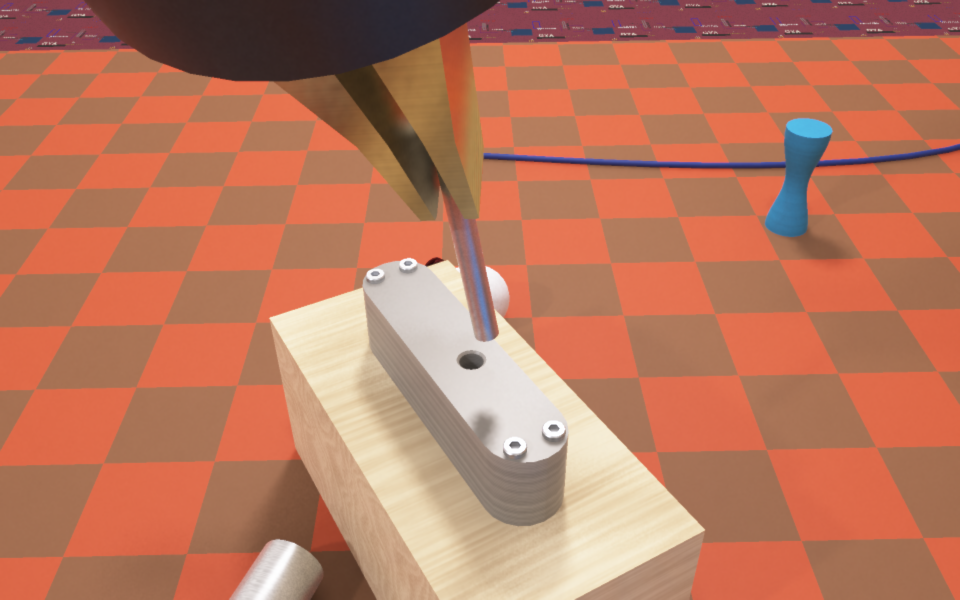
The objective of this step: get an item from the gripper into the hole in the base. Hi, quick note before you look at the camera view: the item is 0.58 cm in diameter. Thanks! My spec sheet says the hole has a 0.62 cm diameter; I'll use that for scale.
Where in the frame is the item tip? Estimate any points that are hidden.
[486, 333]

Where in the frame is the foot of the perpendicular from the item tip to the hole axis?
[470, 312]

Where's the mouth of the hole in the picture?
[471, 359]

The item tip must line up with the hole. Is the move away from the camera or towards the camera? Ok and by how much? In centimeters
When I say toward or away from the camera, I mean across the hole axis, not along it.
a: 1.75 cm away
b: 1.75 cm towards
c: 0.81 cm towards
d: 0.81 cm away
d

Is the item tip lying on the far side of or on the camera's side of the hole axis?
camera's side

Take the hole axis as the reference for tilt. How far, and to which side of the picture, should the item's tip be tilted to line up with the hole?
9° to the left

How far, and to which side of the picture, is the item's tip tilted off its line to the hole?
9° to the right

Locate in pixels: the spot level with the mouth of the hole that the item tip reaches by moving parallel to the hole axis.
[487, 381]

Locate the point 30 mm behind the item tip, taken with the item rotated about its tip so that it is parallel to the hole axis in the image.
[486, 224]

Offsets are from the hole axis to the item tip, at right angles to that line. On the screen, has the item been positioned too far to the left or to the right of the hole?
It has been positioned too far to the right.

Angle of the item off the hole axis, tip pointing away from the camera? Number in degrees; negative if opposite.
-2

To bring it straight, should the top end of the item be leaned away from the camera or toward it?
Lean it 2 degrees toward the camera.

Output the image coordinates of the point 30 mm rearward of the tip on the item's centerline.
[462, 224]

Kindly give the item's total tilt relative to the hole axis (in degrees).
10 deg

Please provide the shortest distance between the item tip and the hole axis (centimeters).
0.90 cm
